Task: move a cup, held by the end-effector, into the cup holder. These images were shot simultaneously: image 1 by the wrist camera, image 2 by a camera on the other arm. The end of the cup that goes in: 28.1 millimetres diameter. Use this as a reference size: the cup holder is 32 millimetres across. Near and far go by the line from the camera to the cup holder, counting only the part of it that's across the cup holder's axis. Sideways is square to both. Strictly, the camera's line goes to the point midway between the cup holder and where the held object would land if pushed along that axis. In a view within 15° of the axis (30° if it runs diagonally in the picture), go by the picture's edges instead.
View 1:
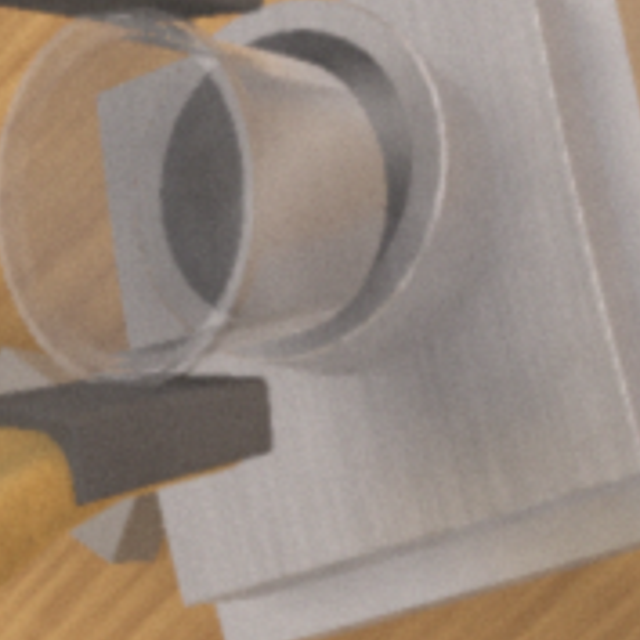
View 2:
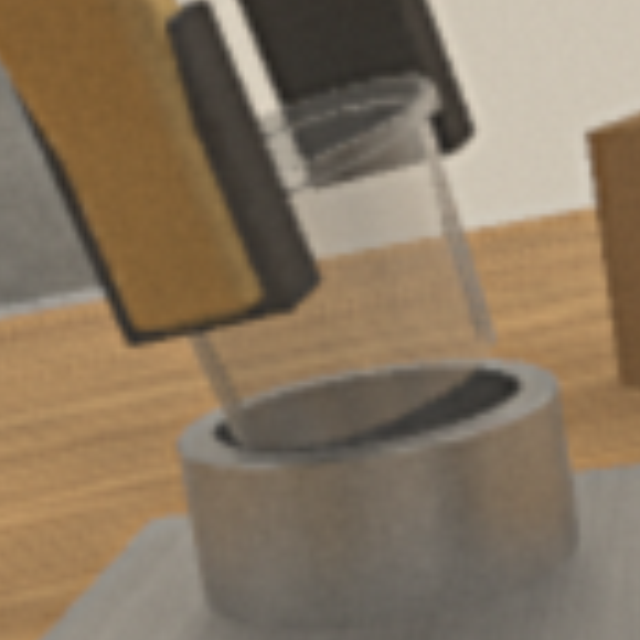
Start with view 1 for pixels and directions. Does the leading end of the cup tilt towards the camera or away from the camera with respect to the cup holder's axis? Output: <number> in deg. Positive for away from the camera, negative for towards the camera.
-2.9

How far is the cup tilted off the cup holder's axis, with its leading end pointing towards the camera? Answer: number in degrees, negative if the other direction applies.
+2.9

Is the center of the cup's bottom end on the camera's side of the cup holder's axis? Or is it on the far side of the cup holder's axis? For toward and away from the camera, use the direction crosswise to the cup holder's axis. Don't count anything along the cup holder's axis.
Camera's side

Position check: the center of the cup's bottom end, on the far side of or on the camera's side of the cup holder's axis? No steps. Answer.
Camera's side

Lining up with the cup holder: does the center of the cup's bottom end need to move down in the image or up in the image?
Up

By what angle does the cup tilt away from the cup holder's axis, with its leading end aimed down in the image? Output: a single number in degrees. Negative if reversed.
-13.5

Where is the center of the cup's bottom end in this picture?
(277, 196)

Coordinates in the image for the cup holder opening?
(280, 174)

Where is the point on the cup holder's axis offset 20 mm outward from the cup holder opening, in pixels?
(185, 127)

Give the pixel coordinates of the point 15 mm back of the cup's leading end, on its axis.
(187, 196)

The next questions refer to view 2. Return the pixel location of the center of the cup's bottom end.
(364, 380)

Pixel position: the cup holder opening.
(367, 406)

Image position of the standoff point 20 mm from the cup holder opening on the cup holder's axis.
(337, 215)

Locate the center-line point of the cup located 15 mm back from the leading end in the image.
(310, 245)

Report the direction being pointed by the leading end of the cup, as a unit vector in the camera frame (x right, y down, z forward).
[0.34, 0.90, 0.27]

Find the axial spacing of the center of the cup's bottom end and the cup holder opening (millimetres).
3.5

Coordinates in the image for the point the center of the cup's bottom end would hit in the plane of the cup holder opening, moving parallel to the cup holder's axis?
(370, 414)

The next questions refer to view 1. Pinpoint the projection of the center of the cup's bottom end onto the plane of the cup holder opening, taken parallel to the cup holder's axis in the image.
(292, 203)
